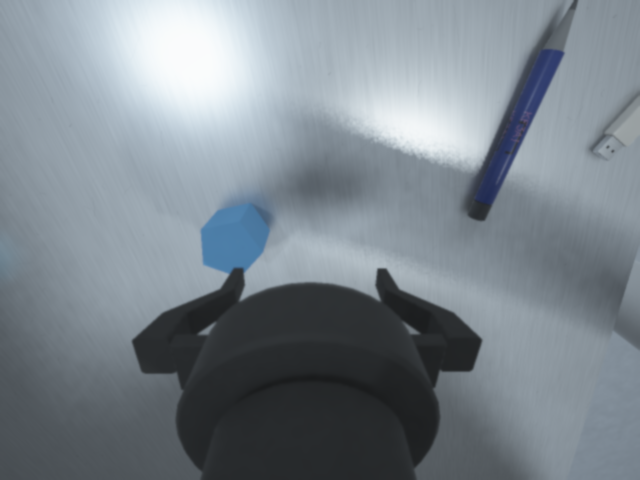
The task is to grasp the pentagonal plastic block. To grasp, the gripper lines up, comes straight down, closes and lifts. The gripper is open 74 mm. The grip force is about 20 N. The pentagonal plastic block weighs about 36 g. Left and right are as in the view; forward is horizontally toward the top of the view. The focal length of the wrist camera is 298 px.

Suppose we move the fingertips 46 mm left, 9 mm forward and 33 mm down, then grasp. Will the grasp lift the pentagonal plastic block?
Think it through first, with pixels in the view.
Open fingertips: [181, 238] and [296, 239]
Their height above the table: 31 mm
Way in: clear.
The fingers overlap it by 6 mm from their tips.
Width at the pads: 37 mm
Once gripped, the pads press on it about 20° from head-on.
Weight: about 36 g
Center of mass: [236, 238], 5 mm horizontally from the middle of where it's gripped
The pads can hold that.
Answer: Yes.
